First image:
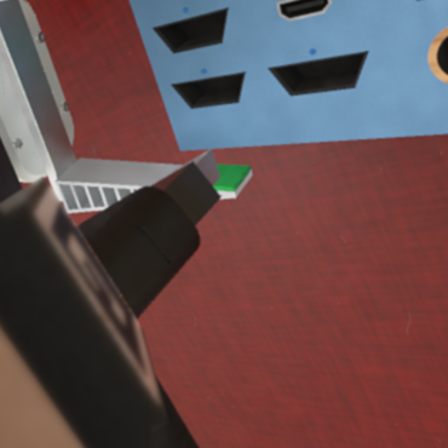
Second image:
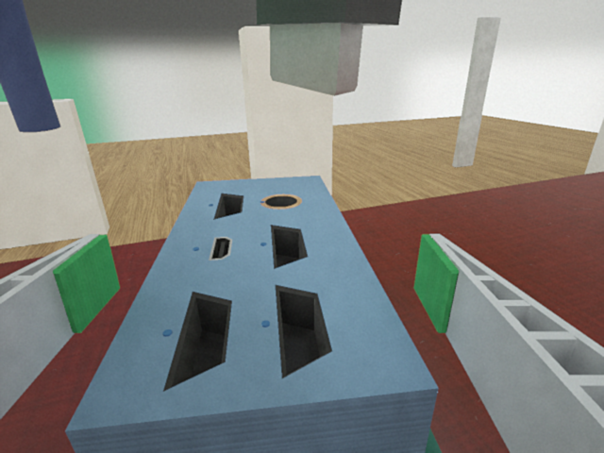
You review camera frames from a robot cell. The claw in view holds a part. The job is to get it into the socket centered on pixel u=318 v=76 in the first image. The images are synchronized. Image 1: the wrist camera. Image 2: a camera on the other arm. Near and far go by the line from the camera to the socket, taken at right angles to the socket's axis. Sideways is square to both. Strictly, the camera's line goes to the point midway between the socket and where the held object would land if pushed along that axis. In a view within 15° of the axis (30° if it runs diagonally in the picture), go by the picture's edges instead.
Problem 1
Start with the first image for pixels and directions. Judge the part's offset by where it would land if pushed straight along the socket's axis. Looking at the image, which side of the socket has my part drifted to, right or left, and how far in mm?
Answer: Left, 7.6 mm
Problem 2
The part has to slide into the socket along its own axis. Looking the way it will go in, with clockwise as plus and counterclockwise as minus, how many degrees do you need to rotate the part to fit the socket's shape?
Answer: +24°
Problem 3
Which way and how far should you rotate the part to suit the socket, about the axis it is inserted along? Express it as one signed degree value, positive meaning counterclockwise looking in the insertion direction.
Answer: -24°
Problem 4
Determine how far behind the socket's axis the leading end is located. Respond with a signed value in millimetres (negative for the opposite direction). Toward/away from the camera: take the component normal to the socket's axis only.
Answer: 20.1
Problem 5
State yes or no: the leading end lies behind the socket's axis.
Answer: Yes
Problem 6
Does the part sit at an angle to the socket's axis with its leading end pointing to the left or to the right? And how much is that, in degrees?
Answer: 0°
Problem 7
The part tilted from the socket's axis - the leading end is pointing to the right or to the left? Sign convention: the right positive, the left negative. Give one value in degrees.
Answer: 0
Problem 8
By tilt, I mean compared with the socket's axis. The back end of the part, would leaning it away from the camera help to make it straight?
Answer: No
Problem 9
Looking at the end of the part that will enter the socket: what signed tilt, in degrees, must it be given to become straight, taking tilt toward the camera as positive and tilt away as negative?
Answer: -5°
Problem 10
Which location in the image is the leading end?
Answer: [191, 175]
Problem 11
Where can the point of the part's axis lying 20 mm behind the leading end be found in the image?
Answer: [153, 214]
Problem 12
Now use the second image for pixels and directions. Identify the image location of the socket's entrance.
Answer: [288, 242]
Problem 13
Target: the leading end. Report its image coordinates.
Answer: [315, 86]
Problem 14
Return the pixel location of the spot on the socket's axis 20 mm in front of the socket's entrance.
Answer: [285, 186]
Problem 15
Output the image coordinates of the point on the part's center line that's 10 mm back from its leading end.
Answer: [317, 36]
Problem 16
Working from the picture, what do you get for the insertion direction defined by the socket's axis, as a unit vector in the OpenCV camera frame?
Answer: [0.02, 0.90, 0.43]
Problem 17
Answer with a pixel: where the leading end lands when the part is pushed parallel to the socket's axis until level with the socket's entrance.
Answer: [315, 274]
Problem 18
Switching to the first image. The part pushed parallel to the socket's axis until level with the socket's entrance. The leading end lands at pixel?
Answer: [262, 102]
